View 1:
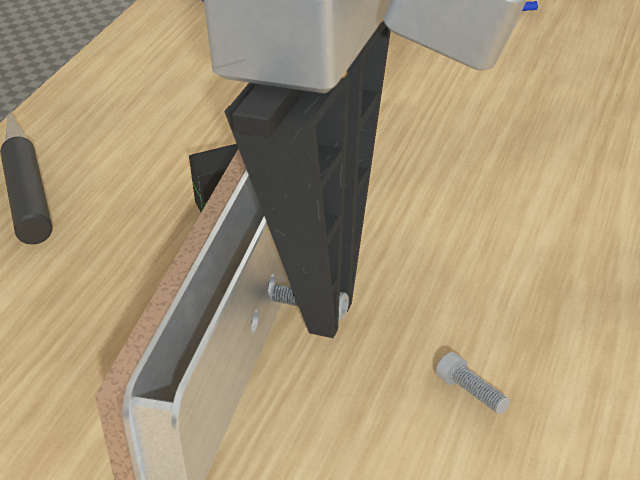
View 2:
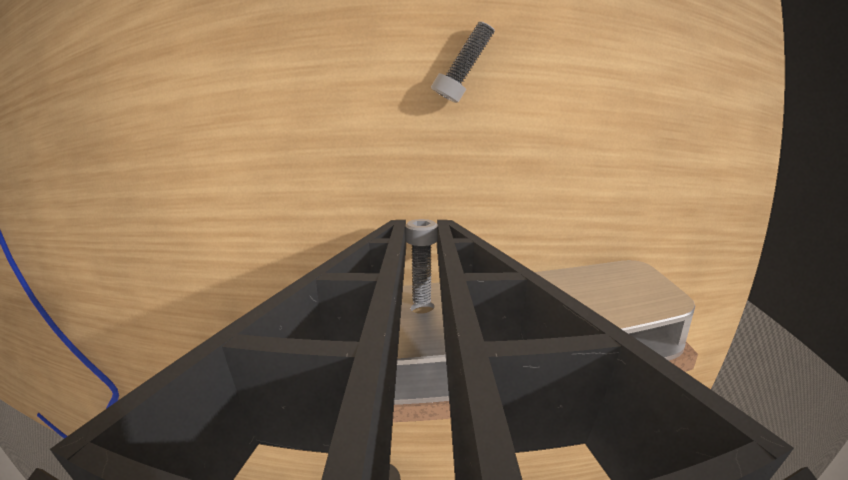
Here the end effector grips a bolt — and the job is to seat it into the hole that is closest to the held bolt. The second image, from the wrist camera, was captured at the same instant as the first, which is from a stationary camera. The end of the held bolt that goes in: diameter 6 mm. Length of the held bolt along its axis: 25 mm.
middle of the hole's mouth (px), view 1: [271, 284]
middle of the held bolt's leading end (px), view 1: [273, 292]
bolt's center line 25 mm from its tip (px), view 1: [344, 306]
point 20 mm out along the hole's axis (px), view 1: [329, 292]
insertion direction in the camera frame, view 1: [-0.97, -0.12, 0.23]
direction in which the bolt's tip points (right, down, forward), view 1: [-0.94, -0.17, 0.31]
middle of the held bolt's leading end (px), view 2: [421, 300]
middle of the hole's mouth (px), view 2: [422, 307]
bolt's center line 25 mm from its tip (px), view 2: [421, 223]
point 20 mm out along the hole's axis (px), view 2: [415, 245]
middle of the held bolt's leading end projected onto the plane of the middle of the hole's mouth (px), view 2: [421, 301]
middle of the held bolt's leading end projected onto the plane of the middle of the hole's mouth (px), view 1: [272, 292]
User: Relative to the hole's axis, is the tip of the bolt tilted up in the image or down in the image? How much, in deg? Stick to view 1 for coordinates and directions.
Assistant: up, 4 degrees
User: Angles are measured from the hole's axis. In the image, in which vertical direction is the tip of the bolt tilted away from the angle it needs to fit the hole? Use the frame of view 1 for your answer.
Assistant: Up
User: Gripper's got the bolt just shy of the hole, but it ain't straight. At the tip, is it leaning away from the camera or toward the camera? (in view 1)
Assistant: Away
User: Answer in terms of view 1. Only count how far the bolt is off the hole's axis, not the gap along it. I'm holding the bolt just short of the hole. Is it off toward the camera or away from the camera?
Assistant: It's off away from the camera.
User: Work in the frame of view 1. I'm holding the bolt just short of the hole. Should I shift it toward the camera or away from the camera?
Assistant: I should shift it toward the camera.
